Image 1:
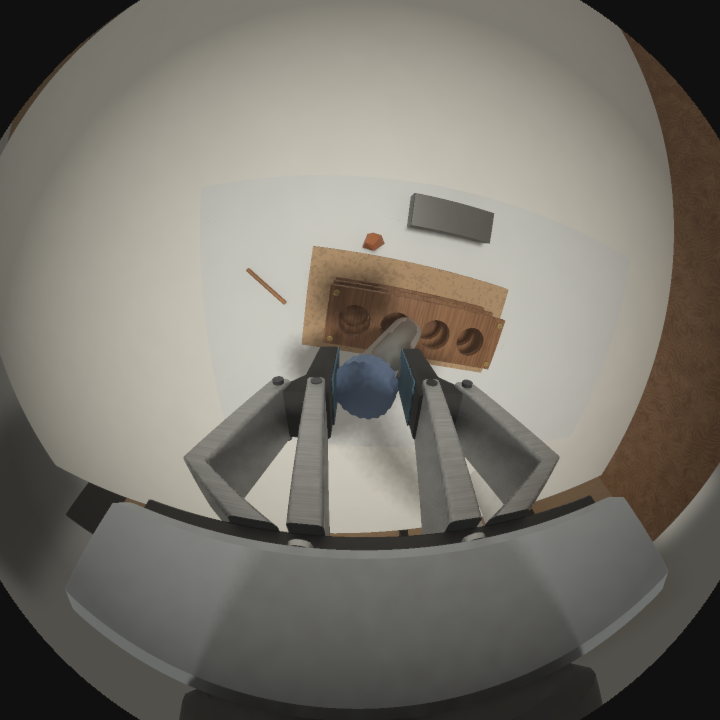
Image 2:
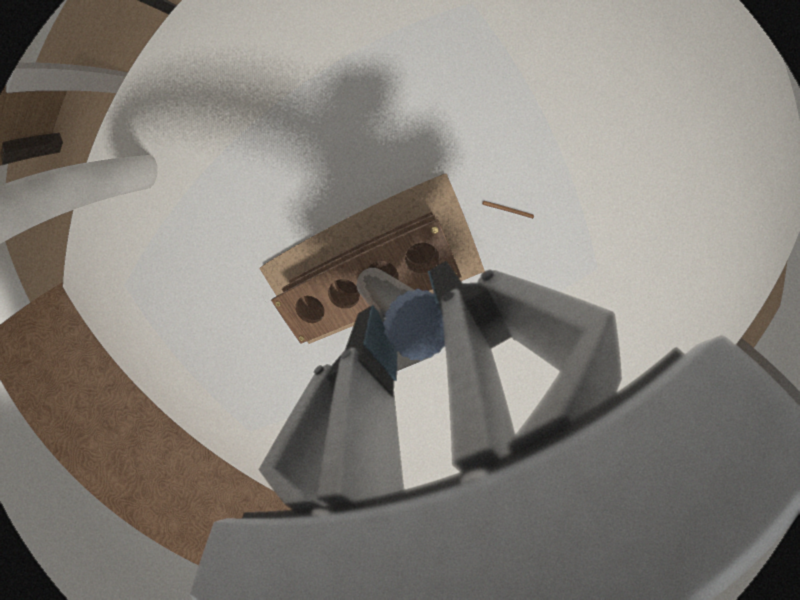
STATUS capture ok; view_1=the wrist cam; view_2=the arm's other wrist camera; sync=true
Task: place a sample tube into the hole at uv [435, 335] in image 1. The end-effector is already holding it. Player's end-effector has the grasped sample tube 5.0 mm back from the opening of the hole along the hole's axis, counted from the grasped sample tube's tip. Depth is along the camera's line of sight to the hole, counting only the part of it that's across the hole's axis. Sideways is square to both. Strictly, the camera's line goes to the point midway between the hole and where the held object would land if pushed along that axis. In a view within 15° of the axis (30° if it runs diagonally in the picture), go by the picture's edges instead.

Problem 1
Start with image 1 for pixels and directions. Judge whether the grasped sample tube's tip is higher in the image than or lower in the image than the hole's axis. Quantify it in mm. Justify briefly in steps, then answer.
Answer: Tip at (406, 331), hole at (435, 335)
Gap along the axis ≈ 5.0 mm
Pushed straight in, it lands at (405, 329)
Its miss has a component of 5.0 px toward the top of the picture
Scale that way ≈ 1.16 px/mm
Offset = 5.0 / 1.16 = 4.3 mm
Answer: Higher, 4.3 mm
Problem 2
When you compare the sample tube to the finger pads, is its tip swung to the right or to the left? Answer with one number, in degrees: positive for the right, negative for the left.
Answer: +21
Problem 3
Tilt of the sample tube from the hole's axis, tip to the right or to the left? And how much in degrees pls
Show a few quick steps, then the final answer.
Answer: Tip at (406, 331)
50 mm back along its center line: (390, 353)
If it were straight, that would be at (419, 358)
The difference has a component of 28.5 px to the left
At about 1.6 px/mm, that's 28.5 / 1.6 = 17.8 mm
Its rear end leans asin(17.8 / 50) = 21° that way, so its tip points to the right
Answer: Right, 21°
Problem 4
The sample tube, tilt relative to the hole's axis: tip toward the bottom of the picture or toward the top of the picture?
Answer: Down
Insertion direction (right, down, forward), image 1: [0.00, -0.42, 0.91]
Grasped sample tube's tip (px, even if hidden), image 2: (372, 283)
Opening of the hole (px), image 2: (343, 294)
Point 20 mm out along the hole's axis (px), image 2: (338, 305)
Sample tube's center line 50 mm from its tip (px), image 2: (390, 299)
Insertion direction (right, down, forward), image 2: [0.00, -0.42, 0.91]
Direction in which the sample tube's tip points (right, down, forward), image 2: [-0.32, -0.24, 0.92]
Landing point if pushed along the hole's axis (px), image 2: (372, 281)
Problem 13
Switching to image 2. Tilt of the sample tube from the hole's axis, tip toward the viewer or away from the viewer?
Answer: Away
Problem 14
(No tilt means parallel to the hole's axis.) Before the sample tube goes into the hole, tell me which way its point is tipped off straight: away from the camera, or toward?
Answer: Away
